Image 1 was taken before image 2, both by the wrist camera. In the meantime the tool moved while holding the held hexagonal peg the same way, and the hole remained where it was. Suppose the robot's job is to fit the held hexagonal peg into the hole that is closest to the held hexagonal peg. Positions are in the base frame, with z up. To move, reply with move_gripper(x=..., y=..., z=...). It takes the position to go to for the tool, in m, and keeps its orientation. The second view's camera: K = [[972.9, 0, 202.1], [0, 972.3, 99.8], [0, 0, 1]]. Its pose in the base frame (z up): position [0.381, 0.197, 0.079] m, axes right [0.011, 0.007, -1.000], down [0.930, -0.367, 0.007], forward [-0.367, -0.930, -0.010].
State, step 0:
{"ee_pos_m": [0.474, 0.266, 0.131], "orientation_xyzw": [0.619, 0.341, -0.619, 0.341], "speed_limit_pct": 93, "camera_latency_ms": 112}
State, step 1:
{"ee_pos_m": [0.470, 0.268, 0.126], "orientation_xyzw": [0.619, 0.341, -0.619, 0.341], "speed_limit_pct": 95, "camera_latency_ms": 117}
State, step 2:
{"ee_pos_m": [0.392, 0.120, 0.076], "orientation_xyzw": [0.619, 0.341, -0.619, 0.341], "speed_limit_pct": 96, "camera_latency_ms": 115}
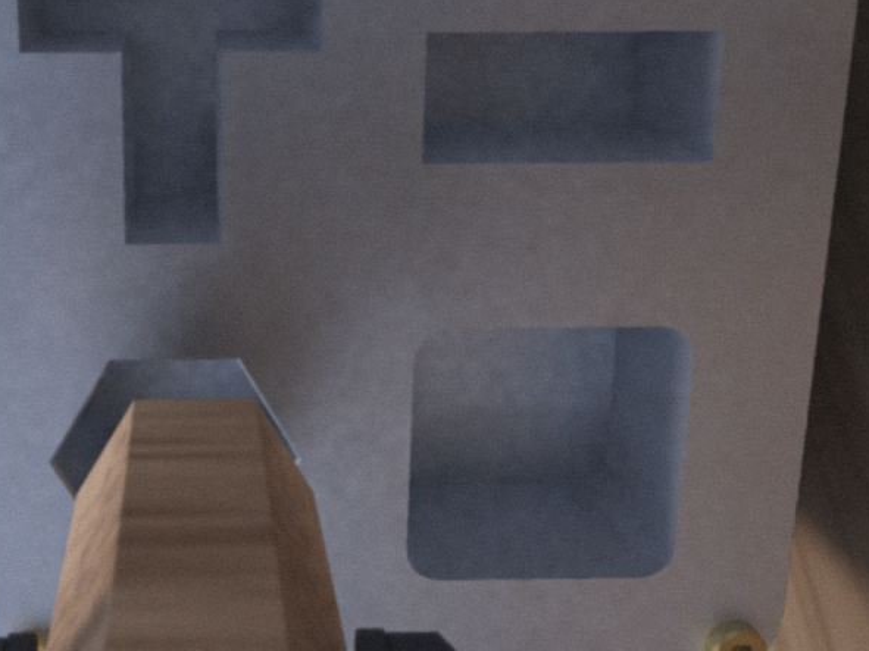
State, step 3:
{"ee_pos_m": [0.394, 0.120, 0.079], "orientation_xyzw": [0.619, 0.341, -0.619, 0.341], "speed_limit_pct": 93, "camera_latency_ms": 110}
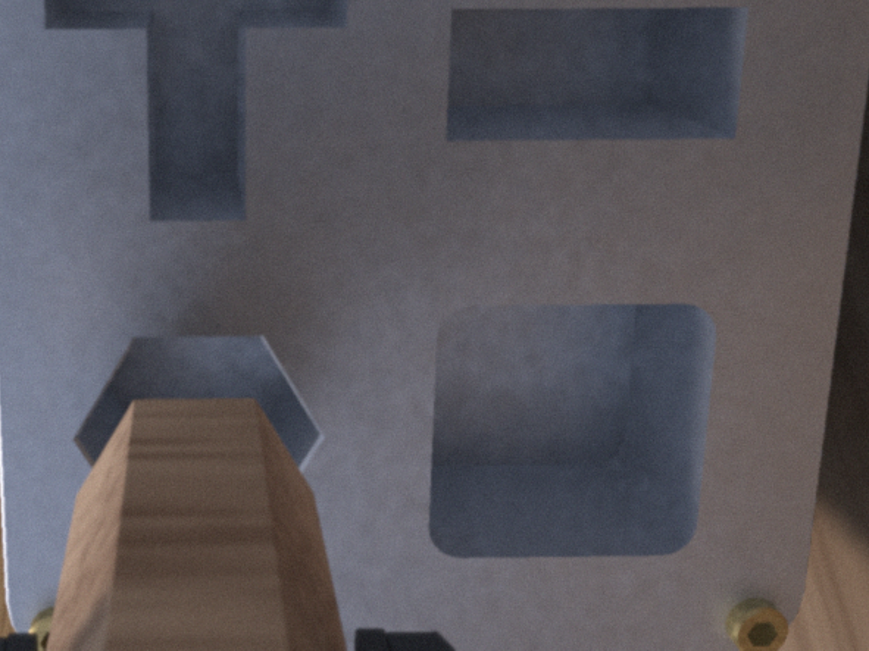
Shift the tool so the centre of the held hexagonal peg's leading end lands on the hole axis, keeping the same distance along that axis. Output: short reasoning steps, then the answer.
Now at [0.394, 0.120, 0.079]
Move by [0.001, -0.001, 0.000]
x: 0.394 + 0.001 = 0.395
y: 0.120 - 0.001 = 0.119
z: 0.079 + 0.000 = 0.079
So: move_gripper(x=0.395, y=0.119, z=0.079)
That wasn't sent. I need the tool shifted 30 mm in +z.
move_gripper(x=0.394, y=0.120, z=0.109)
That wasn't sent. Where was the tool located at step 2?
[0.392, 0.120, 0.076]
